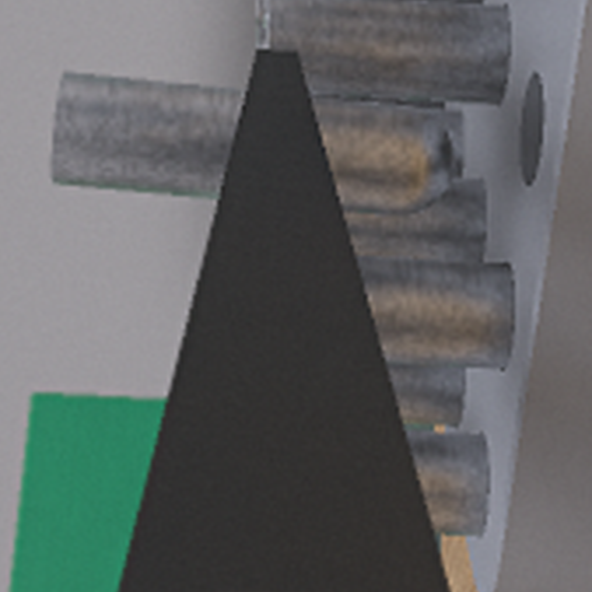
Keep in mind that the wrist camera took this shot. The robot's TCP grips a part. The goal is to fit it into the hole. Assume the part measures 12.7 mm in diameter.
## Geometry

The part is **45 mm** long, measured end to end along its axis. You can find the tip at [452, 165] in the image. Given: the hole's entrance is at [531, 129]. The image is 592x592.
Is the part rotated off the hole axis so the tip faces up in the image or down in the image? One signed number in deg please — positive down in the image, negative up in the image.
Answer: +2
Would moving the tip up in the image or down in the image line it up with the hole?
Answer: up
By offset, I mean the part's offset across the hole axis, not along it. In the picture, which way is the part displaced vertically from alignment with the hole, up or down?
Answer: Down
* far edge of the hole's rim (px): [520, 129]
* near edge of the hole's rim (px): [543, 129]
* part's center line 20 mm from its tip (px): [278, 148]
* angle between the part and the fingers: 91°
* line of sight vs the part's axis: 81°
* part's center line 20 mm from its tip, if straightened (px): [277, 155]
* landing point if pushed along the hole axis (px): [528, 170]
